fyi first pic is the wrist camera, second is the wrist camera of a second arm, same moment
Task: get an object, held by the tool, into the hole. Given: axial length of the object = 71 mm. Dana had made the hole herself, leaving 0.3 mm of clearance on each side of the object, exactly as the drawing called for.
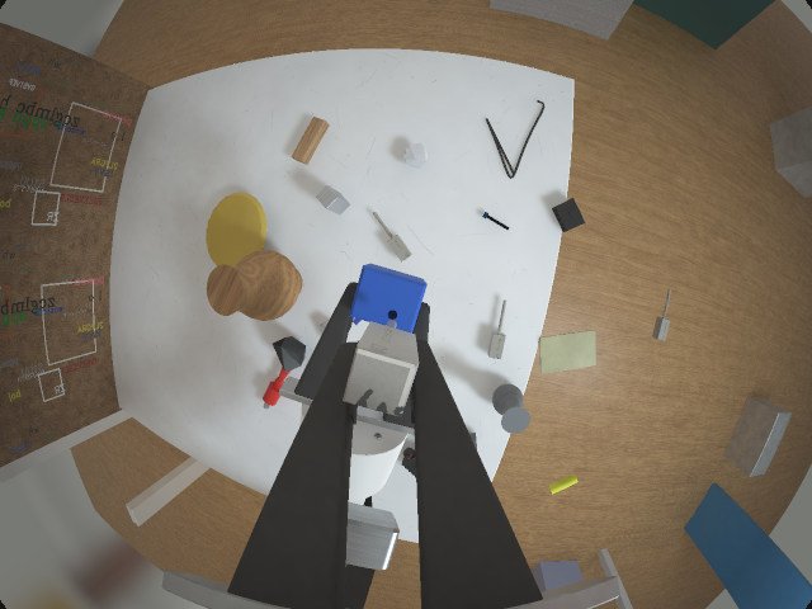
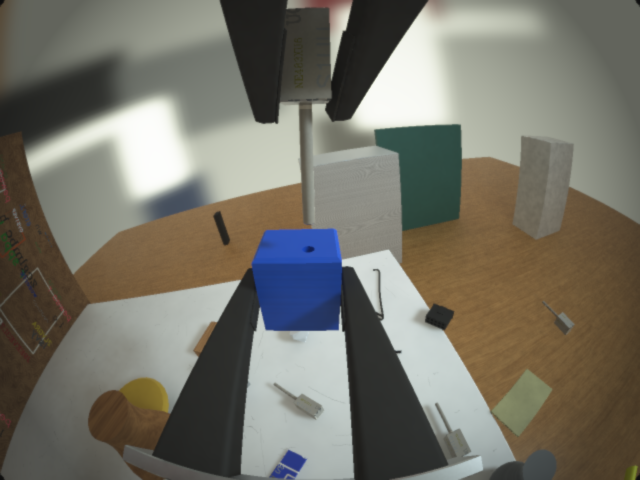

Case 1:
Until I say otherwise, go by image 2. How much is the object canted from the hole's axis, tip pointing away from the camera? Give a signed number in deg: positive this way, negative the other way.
-1
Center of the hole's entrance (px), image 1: [392, 314]
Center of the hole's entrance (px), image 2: [308, 249]
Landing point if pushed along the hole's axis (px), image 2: [310, 251]
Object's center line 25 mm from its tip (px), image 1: [389, 337]
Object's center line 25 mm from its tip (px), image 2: [306, 151]
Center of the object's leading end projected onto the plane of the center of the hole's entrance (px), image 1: [392, 318]
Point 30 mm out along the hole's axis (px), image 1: [389, 328]
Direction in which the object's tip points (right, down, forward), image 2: [0.02, 0.89, 0.46]
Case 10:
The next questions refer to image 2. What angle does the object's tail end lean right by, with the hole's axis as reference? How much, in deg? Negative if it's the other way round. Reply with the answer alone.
0
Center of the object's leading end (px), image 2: [309, 223]
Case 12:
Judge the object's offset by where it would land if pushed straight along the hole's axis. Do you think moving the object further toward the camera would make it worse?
Yes
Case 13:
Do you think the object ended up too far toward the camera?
Yes
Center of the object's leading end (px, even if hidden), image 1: [391, 323]
